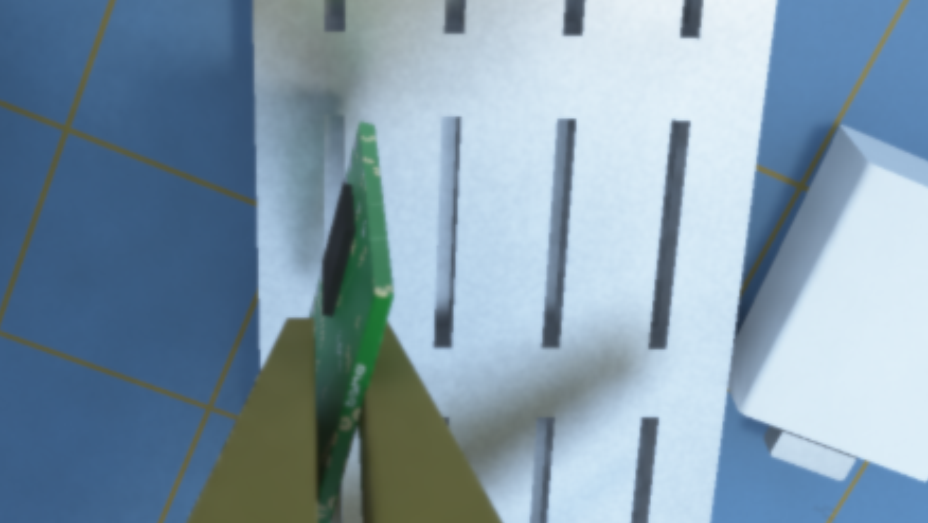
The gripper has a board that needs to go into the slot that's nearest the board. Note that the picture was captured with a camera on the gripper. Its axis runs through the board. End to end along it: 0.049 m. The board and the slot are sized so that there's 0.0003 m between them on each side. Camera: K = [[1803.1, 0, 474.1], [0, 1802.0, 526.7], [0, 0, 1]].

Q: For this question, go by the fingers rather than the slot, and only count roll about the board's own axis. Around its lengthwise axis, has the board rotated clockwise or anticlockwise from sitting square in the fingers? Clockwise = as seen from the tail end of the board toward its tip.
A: clockwise
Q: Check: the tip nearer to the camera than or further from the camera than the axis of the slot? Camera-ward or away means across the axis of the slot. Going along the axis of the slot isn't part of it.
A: nearer
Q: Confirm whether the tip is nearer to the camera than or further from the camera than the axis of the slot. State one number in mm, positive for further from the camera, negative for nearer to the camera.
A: -3
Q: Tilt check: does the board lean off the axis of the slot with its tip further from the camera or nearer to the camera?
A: further
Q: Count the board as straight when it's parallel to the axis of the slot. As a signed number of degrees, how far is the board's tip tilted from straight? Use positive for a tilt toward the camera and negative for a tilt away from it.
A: -3°
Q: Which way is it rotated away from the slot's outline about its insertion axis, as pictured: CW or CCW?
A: CW
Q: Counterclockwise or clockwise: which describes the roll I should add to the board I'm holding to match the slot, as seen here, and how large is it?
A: Counterclockwise, 14°.
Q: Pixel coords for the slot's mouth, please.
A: (334, 235)
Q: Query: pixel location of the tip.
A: (335, 244)
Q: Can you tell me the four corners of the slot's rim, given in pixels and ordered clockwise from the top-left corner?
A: (324, 114), (344, 115), (343, 347), (324, 347)
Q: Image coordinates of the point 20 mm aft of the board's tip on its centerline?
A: (337, 314)
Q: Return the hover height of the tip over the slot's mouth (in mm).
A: 11
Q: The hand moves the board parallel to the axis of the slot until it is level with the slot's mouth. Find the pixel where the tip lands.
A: (333, 208)
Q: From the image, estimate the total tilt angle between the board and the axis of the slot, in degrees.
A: 3
